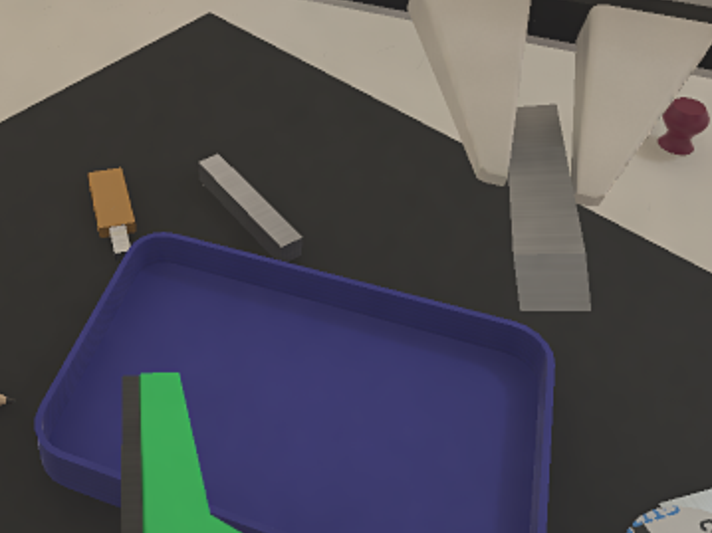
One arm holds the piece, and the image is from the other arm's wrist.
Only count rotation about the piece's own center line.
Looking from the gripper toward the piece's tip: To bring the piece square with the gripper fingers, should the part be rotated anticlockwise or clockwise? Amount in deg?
Anticlockwise, 20 degrees

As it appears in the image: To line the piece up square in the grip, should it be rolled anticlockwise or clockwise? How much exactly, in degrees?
Clockwise, 20 degrees

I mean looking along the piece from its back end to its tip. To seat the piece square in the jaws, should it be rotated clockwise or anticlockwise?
Anticlockwise

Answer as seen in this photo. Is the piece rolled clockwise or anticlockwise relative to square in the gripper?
Anticlockwise
